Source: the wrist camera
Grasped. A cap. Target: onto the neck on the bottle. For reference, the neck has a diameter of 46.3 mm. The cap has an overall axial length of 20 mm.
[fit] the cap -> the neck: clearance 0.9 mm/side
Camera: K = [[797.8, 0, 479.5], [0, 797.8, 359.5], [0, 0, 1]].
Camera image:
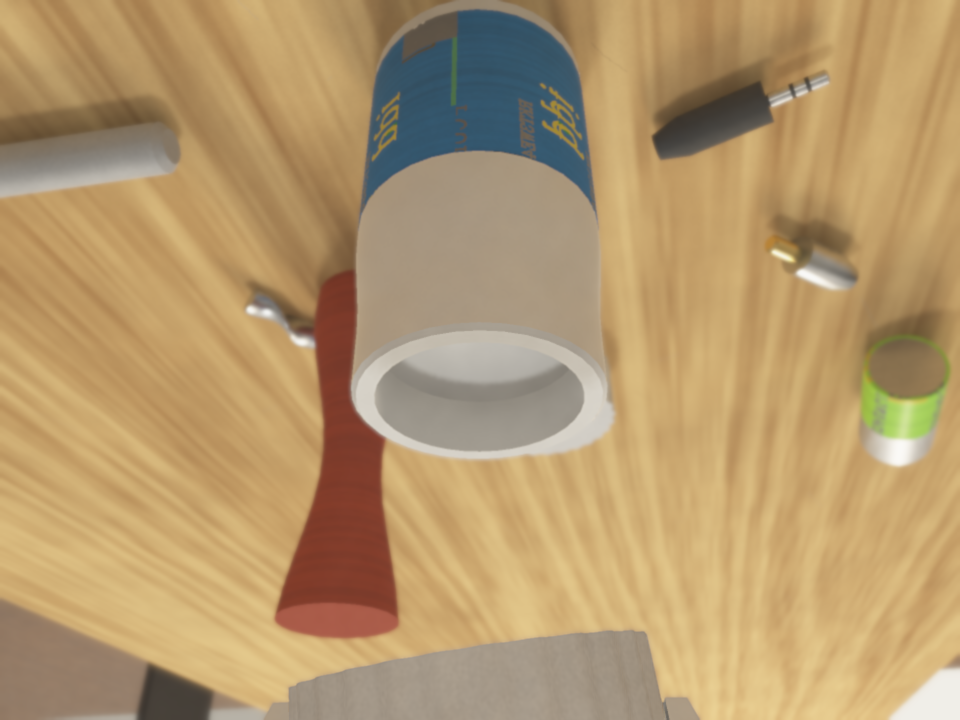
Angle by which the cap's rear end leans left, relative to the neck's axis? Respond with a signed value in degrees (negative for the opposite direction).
-8
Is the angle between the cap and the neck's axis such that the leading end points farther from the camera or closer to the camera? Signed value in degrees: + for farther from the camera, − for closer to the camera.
-9
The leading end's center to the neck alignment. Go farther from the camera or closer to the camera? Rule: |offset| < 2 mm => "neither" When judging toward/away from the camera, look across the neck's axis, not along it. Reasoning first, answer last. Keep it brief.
Leading end at [470, 663], neck at [479, 403]
Gap along the axis ≈ 45.4 mm
Pushed straight on, it lands at [470, 401]
Its miss has a component of 1.6 px closer to the camera
Scale that way ≈ 2.86 px/mm
Offset = 1.6 / 2.86 = 0.6 mm
So: neither
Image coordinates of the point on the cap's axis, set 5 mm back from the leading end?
[475, 699]
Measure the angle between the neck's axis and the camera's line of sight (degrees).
59°
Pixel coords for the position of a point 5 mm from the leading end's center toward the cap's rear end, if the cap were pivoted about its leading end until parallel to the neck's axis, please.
[470, 699]
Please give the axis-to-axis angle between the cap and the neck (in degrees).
12°
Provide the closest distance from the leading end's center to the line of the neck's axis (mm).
1.7 mm
